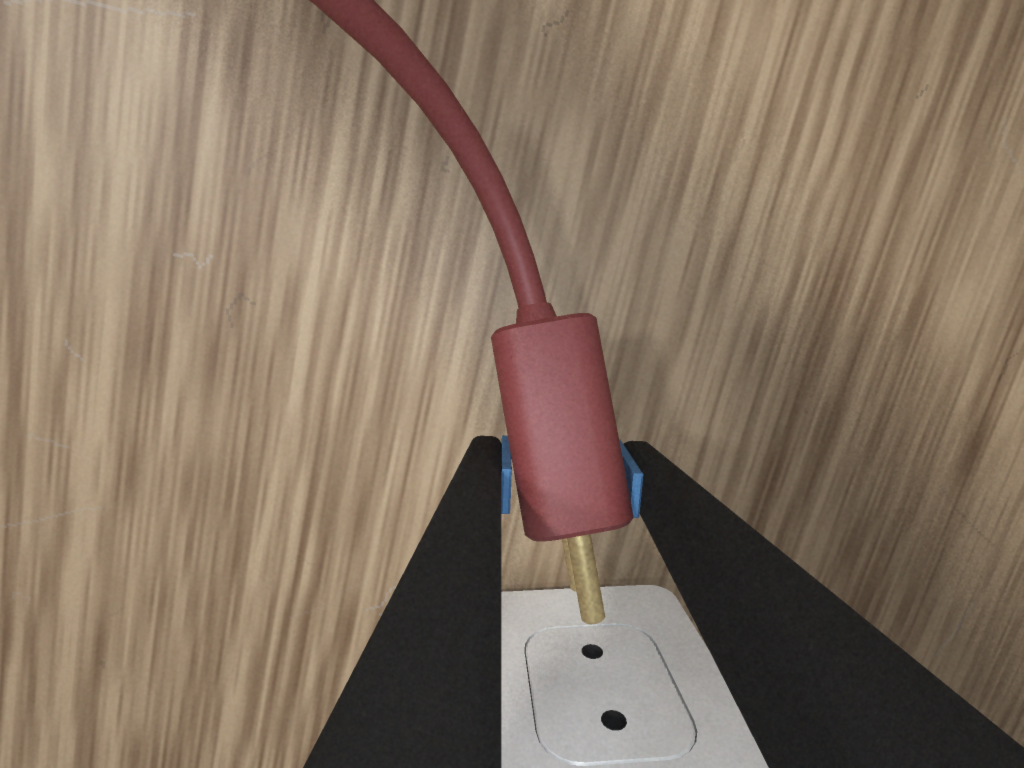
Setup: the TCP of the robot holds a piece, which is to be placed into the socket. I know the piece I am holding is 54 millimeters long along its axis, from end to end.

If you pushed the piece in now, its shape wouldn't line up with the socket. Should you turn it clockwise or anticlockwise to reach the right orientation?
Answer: Turn it anticlockwise.
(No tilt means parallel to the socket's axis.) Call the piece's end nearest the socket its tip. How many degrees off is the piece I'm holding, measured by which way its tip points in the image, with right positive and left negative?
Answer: 12°
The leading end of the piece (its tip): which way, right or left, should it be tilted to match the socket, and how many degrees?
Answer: Left, 12°
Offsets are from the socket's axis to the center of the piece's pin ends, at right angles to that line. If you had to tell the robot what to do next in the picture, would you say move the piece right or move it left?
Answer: I'd say move it right.
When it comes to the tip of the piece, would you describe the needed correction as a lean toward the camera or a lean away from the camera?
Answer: Away
